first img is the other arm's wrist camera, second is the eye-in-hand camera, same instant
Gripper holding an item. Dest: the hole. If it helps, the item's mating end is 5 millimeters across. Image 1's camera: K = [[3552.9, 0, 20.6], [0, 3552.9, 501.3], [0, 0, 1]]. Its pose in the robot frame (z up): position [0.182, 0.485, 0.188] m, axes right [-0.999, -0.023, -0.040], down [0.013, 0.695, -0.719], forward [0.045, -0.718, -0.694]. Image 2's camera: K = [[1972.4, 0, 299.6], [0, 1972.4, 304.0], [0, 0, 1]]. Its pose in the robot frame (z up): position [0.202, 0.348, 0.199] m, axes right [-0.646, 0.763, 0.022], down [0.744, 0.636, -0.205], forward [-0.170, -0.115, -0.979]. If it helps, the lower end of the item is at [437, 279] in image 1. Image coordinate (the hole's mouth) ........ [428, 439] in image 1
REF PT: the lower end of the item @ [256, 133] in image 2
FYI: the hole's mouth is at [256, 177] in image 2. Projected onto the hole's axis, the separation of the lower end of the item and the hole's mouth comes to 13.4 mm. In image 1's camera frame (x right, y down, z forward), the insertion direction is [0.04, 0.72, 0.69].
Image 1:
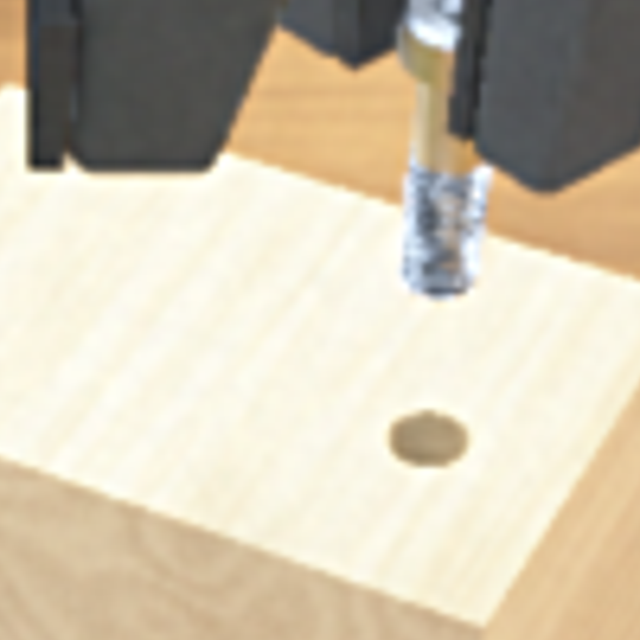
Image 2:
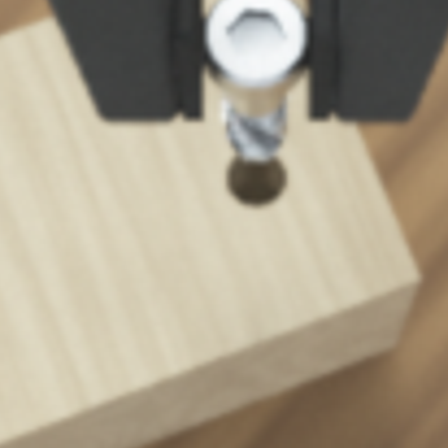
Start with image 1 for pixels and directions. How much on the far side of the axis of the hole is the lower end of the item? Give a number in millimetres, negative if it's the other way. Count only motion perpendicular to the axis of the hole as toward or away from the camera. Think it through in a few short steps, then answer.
Image 1: tip at [437, 279], hole at [428, 439]
Image 2: tip at [256, 133], hole at [256, 177]
Let g be the gap along the axis, d the offset away from image 1's camera, and s the offset to the right in image 1
s ≈ 0.0 mm
In image 1 it looks 9.8 mm out along the axis: 0.73 g + 0.68 d = 9.8
In image 2 it looks 0.0 mm across the axis (right is positive): -0.7 d + 0.72 s = 0.0
Solving: g = 13.4 mm, d = 0.0 mm
So: 0.0

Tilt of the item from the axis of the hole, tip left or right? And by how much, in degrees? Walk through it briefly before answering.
Tip at [437, 279]
10 mm back along its center line: [452, 147]
If it were straight, that would be at [444, 151]
The difference has a component of 7.7 px right
At about 16.91 px/mm, that's 7.7 / 16.91 = 0.5 mm
Its tail end leans asin(0.5 / 10) = 3° that way, so its tip points left
So: 3° left
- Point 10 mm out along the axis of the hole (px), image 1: [434, 321]
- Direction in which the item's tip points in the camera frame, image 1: [-0.01, 0.75, 0.66]
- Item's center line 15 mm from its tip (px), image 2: [255, 60]
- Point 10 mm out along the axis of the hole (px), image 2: [256, 145]
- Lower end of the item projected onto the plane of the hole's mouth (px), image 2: [256, 177]
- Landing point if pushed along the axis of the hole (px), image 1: [428, 438]
